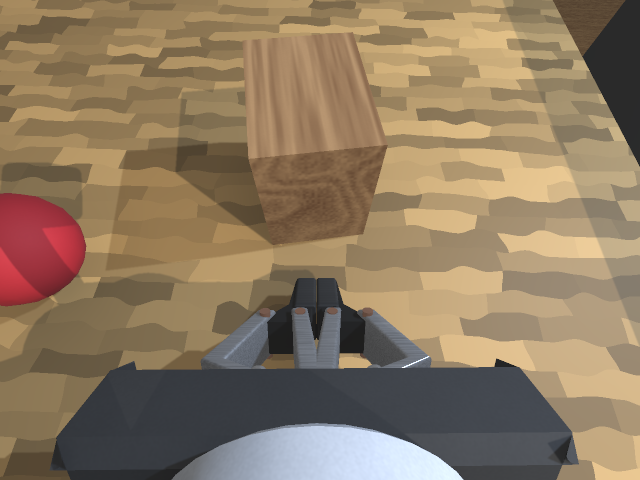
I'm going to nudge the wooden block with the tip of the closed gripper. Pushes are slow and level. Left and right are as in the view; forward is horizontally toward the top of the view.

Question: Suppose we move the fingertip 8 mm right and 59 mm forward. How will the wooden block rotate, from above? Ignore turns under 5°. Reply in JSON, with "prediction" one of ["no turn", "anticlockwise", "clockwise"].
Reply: {"prediction": "anticlockwise"}

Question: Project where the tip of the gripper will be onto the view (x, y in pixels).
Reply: (330, 201)

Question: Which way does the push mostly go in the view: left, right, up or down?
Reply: up

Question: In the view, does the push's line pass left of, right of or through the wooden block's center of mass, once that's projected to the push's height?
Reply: Right of it

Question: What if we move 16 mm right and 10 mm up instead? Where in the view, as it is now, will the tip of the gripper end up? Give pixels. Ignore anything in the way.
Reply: (348, 287)
